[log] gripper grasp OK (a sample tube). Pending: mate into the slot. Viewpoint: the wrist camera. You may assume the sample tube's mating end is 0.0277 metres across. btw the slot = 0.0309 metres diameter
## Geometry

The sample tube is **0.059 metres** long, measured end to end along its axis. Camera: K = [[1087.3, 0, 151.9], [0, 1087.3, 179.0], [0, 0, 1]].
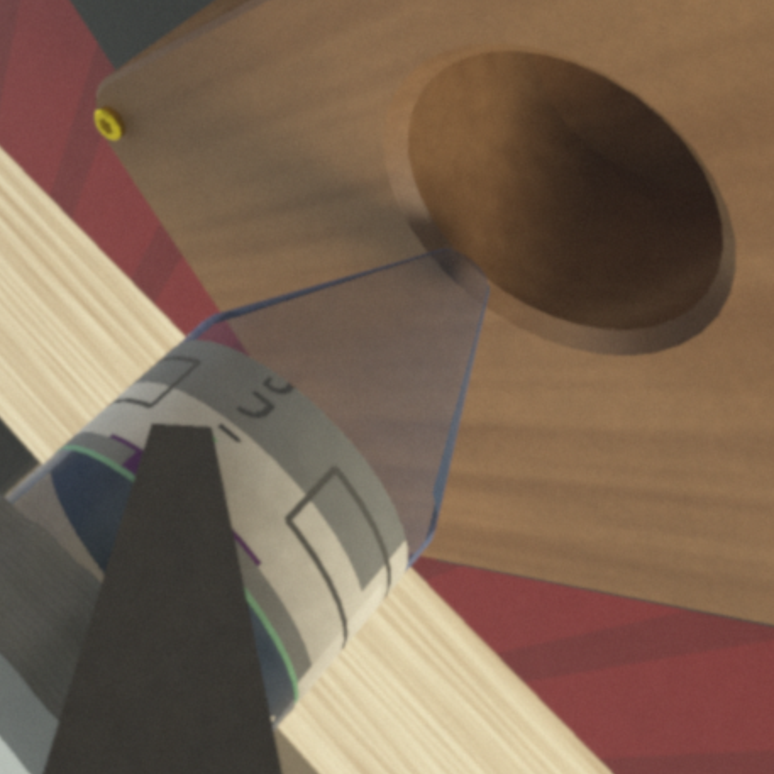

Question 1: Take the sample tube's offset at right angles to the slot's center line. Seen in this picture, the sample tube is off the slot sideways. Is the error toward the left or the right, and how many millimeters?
Toward the left, 1.2 mm
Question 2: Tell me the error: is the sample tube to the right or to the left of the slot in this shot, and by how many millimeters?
To the left, 1.2 millimeters
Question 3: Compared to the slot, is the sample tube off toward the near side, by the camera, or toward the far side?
Toward the far side, 13.6 mm.
